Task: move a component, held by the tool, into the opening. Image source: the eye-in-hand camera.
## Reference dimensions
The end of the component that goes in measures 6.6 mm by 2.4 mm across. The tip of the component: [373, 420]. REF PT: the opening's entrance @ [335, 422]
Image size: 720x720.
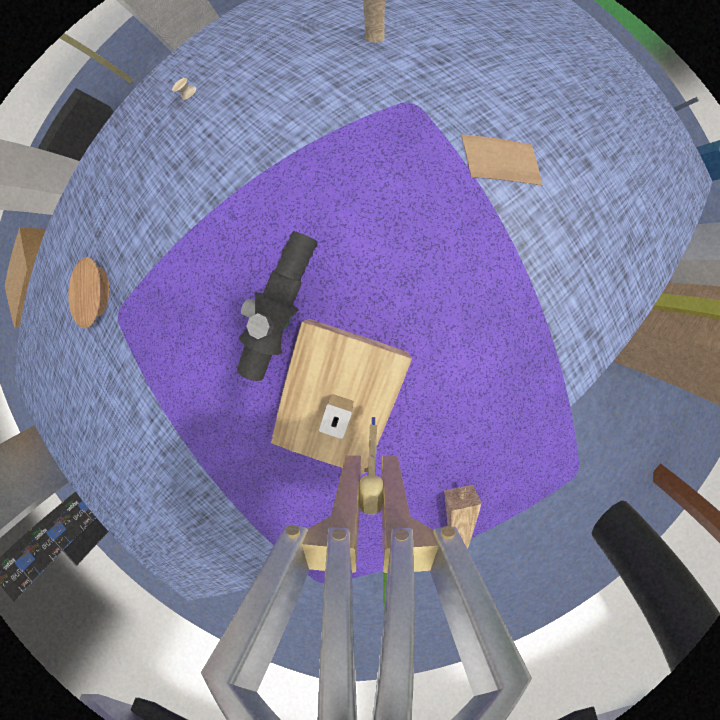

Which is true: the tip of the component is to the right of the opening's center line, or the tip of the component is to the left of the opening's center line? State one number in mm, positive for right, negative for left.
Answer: +23.9
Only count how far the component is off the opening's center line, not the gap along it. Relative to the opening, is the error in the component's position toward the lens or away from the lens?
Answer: Toward the lens
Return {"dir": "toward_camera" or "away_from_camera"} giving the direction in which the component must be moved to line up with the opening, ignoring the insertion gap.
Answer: {"dir": "away_from_camera"}
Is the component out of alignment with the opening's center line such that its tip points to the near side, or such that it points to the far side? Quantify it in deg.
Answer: near side, 3°
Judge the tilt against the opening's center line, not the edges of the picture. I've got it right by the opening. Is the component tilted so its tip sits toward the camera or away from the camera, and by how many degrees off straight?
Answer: Tip toward the camera, 3°
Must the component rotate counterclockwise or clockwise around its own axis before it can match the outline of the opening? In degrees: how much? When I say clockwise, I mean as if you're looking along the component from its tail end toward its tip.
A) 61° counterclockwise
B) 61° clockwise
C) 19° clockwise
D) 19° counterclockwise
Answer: C
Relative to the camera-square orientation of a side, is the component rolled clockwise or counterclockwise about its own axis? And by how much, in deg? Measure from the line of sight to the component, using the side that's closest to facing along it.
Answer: counterclockwise, 1°
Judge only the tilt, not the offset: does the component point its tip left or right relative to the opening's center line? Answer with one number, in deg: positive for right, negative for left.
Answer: 0
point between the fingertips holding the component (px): [371, 470]
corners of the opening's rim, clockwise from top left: [334, 416], [339, 417], [335, 427], [330, 426]
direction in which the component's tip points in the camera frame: [0.06, -0.27, 0.96]
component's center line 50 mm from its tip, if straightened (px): [373, 467]
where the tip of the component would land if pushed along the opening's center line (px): [373, 417]
